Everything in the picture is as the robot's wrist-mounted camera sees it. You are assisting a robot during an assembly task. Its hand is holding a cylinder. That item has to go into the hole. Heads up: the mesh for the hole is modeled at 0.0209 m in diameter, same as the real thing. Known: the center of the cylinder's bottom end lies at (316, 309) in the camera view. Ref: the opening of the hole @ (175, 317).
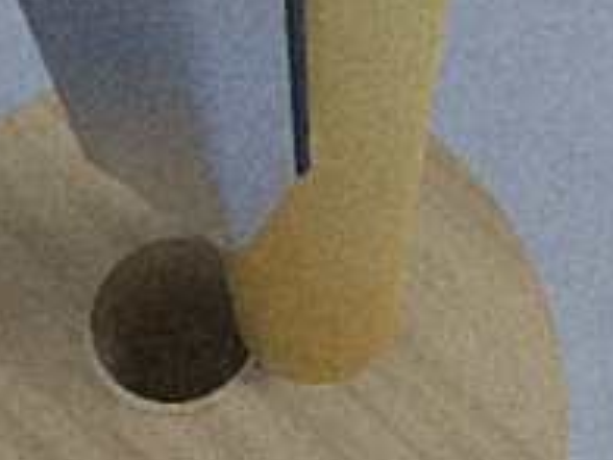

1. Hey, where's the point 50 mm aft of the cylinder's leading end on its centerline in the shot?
(309, 104)
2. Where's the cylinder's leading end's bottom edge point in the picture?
(316, 373)
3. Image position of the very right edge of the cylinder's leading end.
(381, 309)
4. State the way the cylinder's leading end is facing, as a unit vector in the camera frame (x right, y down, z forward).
[0.01, 0.48, 0.88]
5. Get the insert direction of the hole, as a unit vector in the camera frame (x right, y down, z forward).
[-0.01, 0.39, 0.92]
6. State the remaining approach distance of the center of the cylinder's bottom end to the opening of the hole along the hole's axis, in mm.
Hard to tell when looking along the axis: probably 0 to 4 mm. A side view would help.
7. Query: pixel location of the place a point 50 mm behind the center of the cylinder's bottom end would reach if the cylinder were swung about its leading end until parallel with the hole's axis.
(323, 161)
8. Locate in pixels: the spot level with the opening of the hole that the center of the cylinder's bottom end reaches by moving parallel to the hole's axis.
(316, 311)
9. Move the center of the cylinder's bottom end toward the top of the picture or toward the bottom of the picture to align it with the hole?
Down
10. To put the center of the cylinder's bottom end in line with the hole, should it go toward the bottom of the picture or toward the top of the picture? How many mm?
Down, 1 mm
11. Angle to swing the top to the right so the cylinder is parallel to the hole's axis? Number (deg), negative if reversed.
1.3
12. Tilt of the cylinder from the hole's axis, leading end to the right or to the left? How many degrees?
Right, 1.3°
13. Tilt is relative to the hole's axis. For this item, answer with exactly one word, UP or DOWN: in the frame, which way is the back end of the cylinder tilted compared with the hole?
UP
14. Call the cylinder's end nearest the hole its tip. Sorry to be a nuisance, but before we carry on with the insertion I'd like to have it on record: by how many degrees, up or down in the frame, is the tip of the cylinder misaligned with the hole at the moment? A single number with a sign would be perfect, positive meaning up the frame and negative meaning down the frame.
-6.0°
